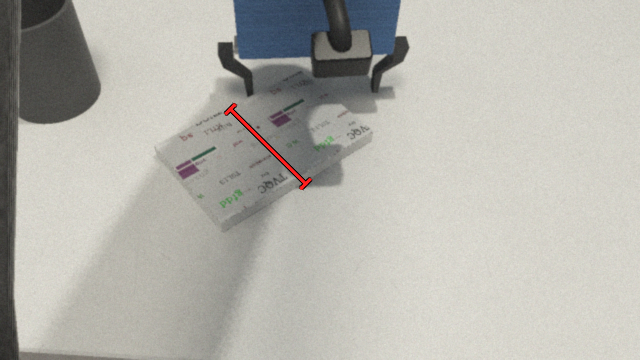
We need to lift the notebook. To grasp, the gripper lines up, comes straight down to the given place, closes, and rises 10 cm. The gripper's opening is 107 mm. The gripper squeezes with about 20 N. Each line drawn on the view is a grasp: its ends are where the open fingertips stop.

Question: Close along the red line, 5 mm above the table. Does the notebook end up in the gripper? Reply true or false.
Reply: true
